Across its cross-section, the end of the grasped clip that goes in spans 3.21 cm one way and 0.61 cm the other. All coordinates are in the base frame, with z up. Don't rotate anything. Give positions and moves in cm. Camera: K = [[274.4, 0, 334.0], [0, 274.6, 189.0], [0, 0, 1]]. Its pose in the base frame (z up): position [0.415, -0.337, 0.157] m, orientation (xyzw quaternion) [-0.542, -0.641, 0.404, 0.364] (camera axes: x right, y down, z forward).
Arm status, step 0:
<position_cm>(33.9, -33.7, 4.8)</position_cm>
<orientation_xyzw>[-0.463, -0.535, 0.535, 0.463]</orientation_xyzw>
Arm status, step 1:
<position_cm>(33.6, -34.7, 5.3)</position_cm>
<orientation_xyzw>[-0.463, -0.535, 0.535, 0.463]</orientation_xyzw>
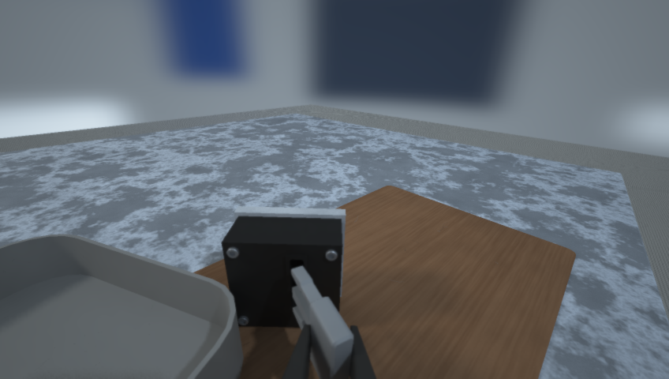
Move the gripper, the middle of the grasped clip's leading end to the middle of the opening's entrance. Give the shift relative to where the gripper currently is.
(-0.6, -0.2, -0.3)
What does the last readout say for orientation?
[-0.463, -0.535, 0.535, 0.463]
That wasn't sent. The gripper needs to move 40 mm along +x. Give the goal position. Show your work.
Now at (33.6, -34.7, 5.3)
Move by (4.0, 0.0, 0.0)
x: 33.6 + 4.0 = 37.6
y: -34.7 + 0.0 = -34.7
z: 5.3 + 0.0 = 5.3
Answer: (37.6, -34.7, 5.3)
